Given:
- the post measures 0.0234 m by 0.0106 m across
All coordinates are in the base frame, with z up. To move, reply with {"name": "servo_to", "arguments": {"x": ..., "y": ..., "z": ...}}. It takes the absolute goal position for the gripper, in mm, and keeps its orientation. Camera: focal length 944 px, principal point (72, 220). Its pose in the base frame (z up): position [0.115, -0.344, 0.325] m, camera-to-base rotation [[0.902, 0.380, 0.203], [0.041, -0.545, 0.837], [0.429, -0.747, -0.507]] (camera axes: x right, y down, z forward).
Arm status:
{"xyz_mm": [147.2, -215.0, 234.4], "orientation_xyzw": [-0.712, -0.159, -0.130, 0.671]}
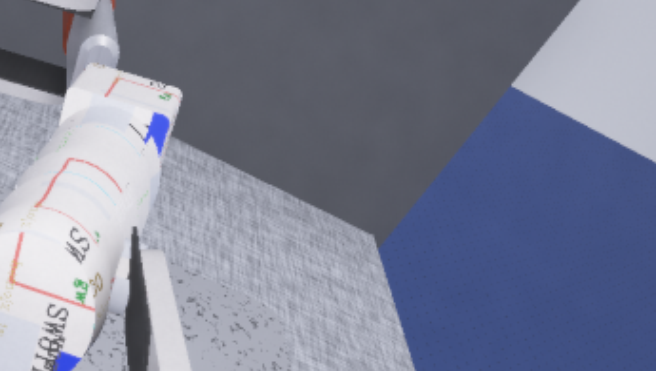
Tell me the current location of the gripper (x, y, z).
[147.2, -215.0, 234.4]
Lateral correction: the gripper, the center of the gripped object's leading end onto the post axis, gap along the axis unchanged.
{"name": "servo_to", "arguments": {"x": 144.4, "y": -215.3, "z": 231.2}}
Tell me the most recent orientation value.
[-0.712, -0.159, -0.130, 0.671]
